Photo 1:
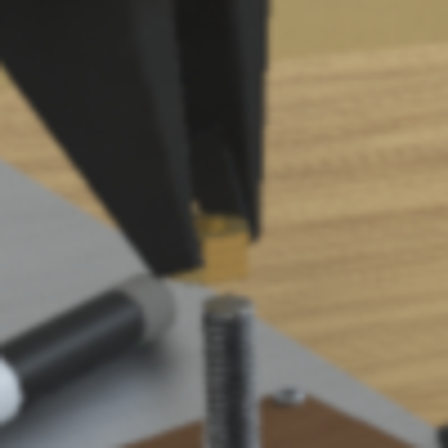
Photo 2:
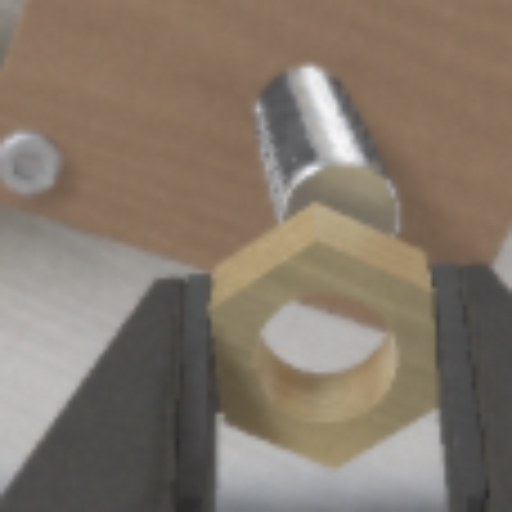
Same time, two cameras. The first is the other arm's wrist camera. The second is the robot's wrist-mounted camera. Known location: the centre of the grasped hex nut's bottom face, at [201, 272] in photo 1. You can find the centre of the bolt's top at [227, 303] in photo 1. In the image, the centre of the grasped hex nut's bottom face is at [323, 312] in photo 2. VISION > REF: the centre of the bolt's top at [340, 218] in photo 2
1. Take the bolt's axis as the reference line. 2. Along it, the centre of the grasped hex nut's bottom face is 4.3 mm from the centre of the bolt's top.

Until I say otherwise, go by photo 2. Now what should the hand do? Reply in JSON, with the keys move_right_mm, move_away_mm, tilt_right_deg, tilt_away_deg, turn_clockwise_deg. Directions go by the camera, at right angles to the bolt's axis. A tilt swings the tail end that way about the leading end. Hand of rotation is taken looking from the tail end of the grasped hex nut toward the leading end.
{"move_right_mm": 3.5, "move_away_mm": -5.5, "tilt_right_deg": 5, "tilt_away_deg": 1, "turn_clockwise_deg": 0}
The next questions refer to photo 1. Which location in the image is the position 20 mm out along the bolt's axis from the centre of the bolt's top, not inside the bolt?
[223, 195]
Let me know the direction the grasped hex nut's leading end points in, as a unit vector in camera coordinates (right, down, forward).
[-0.03, 0.97, 0.22]
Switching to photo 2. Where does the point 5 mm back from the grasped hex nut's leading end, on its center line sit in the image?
[324, 339]
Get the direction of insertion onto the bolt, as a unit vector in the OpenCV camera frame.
[-0.05, -0.43, 0.90]
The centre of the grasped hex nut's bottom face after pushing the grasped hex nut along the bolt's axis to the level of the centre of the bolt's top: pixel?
[317, 291]
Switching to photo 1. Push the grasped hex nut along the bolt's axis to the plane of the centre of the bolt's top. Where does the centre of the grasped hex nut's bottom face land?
[202, 294]
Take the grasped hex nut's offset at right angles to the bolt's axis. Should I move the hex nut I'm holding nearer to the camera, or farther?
I should move it nearer.
